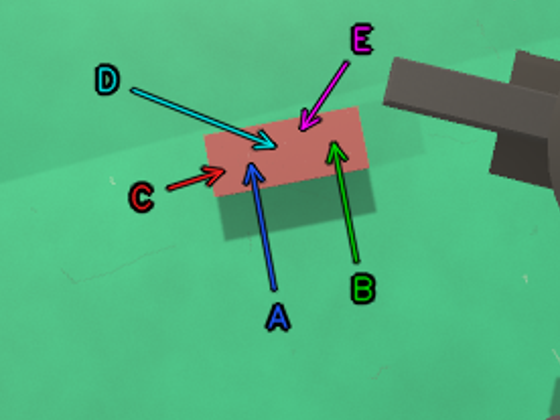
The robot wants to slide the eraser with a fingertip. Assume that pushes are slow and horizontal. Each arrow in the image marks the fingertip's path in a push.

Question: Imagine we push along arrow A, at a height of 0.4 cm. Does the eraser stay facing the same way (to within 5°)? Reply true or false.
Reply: false
